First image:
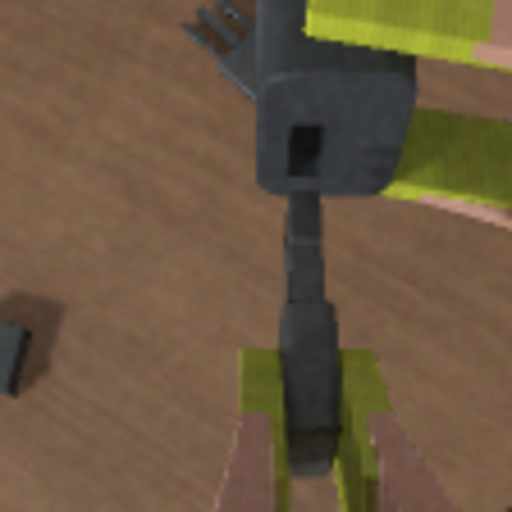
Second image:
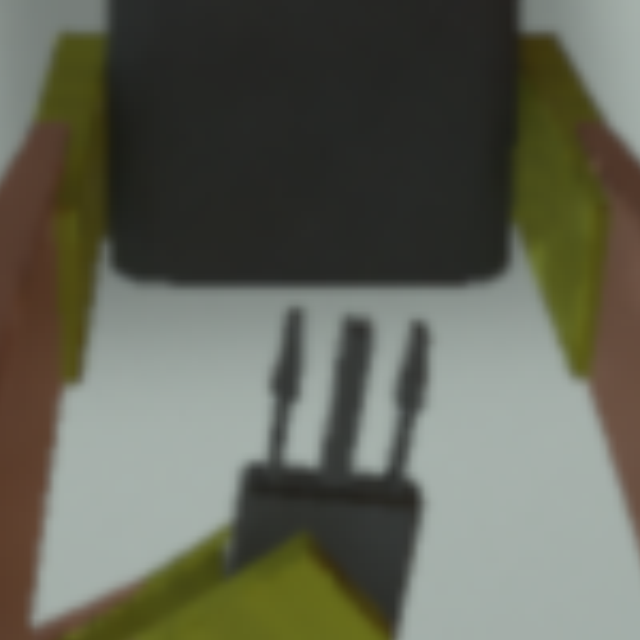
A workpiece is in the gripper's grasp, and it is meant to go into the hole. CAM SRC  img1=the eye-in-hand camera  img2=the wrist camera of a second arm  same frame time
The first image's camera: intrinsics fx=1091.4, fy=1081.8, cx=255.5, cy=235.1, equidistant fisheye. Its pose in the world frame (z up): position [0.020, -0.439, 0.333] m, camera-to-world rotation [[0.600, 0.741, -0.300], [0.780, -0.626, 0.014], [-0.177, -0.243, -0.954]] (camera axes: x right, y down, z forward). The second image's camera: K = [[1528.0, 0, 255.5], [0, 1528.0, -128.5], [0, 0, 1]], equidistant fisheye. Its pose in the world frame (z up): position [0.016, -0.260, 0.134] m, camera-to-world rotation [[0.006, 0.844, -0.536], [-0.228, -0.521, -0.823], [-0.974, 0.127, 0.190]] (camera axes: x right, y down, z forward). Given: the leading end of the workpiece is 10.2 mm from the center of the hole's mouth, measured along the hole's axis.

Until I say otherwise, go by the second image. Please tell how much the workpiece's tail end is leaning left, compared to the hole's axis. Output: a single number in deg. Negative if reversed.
+7
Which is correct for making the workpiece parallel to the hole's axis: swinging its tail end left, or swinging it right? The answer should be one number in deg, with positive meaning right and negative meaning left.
+7
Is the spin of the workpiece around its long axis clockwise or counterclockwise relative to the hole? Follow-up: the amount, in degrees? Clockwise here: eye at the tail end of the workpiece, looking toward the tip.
0°
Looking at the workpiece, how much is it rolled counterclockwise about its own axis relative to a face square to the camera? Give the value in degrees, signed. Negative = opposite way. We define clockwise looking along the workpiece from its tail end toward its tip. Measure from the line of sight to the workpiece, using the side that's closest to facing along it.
-8
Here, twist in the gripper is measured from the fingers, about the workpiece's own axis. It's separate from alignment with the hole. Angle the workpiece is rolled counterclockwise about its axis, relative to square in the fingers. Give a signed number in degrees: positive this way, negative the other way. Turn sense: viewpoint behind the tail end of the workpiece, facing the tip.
0
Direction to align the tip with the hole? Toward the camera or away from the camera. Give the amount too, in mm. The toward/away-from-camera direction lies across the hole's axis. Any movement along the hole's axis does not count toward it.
toward, 1.1 mm
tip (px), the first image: (301, 215)
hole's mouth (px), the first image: (306, 152)
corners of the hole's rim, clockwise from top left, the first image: (290, 124), (329, 125), (320, 177), (285, 177)
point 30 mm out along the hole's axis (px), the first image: (309, 322)
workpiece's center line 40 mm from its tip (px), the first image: (308, 445)
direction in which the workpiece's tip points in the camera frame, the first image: [-0.01, -0.87, 0.50]
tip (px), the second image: (358, 322)
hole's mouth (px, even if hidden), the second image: (333, 241)
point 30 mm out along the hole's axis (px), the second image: (326, 477)
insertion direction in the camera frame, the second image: [0.01, -1.00, -0.08]
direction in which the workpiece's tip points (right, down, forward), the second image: [0.13, -0.99, -0.07]
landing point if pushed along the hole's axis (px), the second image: (361, 239)
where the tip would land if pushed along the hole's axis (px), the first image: (300, 161)
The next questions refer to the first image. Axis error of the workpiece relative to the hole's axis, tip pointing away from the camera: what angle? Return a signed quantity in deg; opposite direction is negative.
+7
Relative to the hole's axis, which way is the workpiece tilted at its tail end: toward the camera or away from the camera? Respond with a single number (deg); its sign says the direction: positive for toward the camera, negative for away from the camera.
+7
